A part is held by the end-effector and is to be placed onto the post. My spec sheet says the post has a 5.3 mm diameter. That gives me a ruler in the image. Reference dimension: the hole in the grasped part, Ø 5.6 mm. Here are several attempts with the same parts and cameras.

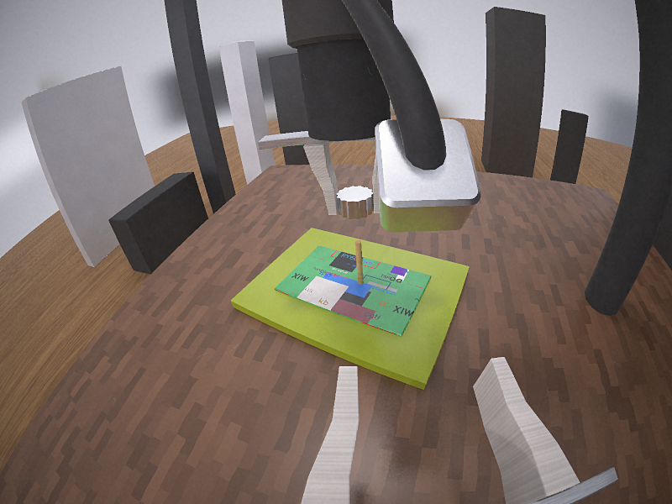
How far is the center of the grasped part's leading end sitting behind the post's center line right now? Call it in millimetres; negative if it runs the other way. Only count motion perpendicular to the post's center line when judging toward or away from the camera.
0
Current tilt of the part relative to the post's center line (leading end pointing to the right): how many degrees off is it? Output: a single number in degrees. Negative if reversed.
0.0
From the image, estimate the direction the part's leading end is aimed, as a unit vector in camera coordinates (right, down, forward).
[0.10, 0.81, 0.58]

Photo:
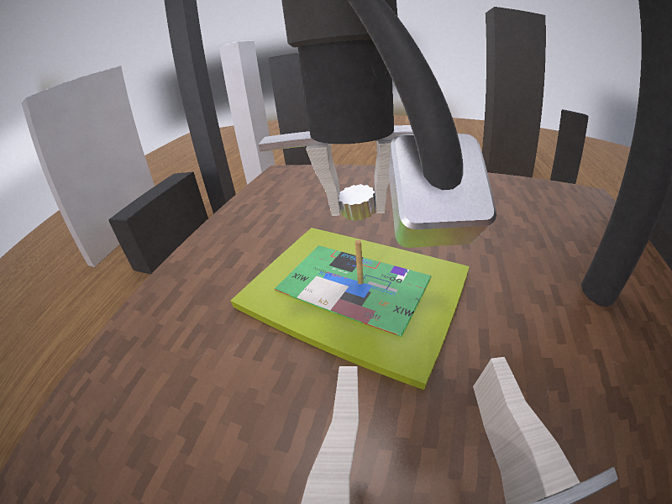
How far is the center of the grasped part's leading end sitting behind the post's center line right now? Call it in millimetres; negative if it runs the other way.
0
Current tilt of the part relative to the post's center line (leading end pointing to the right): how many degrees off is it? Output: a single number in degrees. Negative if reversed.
6.2
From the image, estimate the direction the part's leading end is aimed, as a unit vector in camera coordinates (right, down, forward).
[0.21, 0.72, 0.66]

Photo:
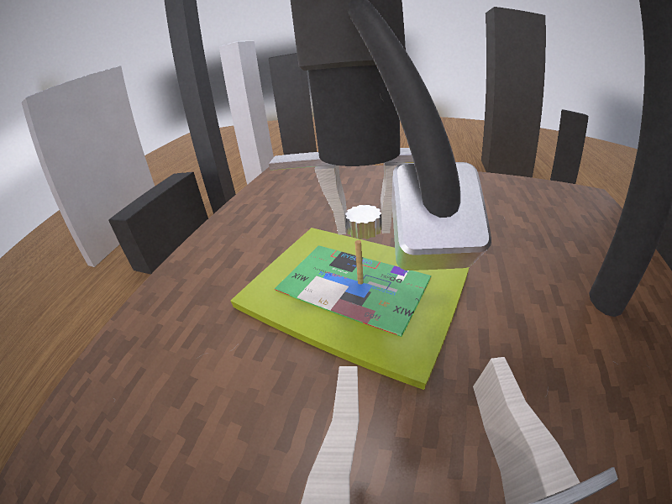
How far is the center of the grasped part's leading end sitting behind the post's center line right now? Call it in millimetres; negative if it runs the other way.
-3
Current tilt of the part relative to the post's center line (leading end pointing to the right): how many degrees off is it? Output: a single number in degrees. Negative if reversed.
0.8
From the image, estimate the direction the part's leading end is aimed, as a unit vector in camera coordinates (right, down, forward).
[0.11, 0.79, 0.60]

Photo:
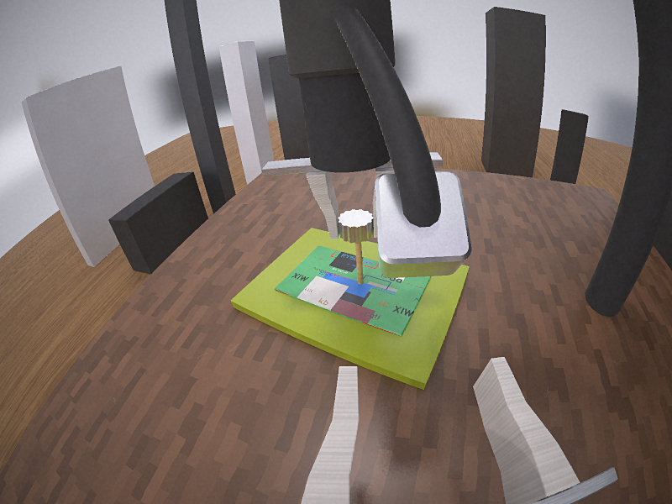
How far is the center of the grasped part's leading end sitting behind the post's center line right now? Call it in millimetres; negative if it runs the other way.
-2
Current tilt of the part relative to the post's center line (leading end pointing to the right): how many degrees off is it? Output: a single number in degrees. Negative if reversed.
-0.3
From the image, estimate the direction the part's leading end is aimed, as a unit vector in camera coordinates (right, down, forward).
[0.09, 0.81, 0.58]

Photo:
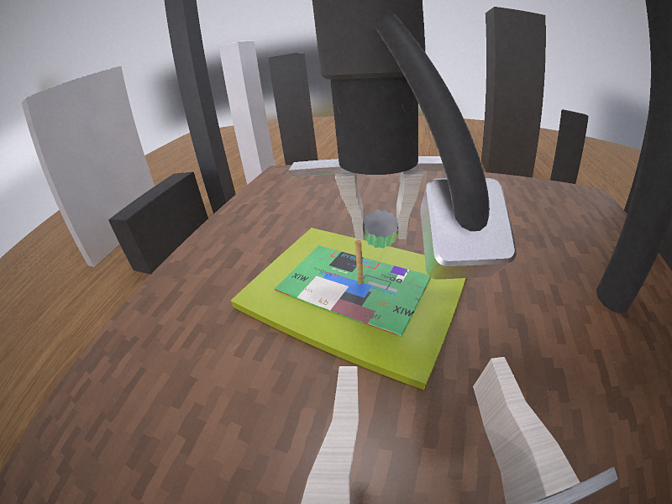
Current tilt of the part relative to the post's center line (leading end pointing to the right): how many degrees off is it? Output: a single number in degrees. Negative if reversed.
-4.2
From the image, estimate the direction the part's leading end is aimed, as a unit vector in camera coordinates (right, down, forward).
[0.04, 0.54, 0.84]

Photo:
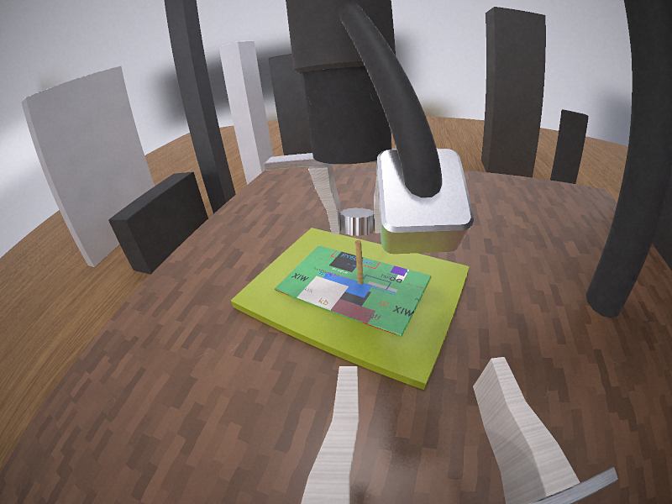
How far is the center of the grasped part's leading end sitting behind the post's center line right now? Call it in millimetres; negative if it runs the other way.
0
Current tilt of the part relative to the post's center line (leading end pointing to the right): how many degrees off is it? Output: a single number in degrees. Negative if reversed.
-4.0
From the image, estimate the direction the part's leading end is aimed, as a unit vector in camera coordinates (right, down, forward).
[0.02, 0.92, 0.40]

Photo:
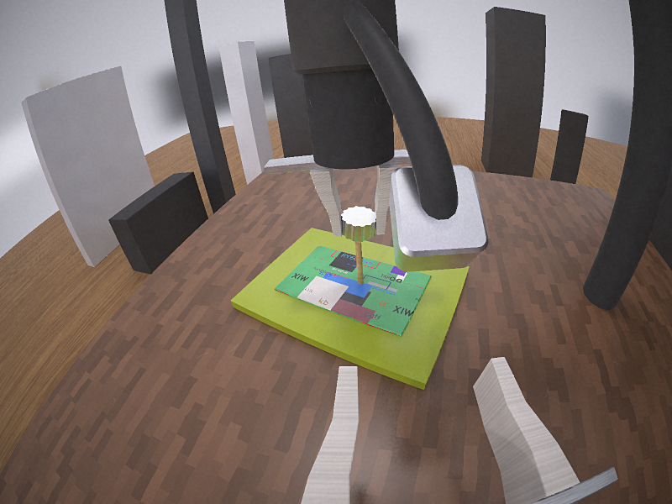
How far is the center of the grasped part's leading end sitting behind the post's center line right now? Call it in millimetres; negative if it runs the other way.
-1
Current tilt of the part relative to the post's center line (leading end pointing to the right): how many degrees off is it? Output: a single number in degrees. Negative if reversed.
-5.6
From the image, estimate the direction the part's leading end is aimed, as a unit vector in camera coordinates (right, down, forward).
[0.00, 0.75, 0.66]
